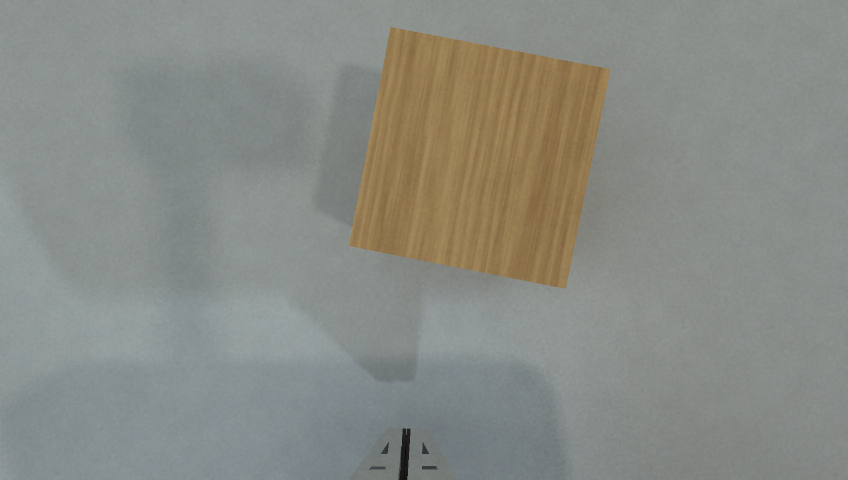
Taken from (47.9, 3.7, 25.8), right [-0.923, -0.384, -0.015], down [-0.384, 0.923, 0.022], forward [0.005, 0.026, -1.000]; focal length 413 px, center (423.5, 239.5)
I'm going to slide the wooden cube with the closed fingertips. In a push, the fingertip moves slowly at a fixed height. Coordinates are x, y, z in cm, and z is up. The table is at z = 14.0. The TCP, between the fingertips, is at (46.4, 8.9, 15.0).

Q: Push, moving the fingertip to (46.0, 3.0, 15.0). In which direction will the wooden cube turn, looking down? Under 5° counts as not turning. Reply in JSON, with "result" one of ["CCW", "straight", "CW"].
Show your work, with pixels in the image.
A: The push goes from (407, 437) to (506, 236).
In the image, it goes mostly up.
The center of mass is at (468, 173). Projected to the push's height, it's at (464, 179).
The push's line passes right of the center of mass.
Pushing up, right of the center of mass, turns it counterclockwise.
Answer: {"result": "CCW"}
